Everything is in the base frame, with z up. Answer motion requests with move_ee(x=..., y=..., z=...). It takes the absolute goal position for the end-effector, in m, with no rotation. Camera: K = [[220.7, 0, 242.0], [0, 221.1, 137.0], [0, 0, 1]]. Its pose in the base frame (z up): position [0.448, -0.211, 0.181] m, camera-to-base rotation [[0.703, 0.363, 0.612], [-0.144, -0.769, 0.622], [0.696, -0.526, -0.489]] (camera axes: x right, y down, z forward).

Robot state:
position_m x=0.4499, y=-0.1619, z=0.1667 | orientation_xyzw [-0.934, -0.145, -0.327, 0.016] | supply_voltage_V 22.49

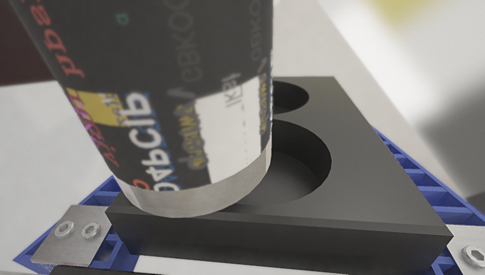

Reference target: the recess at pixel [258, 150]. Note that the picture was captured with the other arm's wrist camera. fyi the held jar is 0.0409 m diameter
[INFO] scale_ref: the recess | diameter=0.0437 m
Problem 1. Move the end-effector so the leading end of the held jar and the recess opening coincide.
move_ee(x=0.4654, y=-0.1589, z=0.1767)
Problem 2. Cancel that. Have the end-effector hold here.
move_ee(x=0.4499, y=-0.1619, z=0.1667)
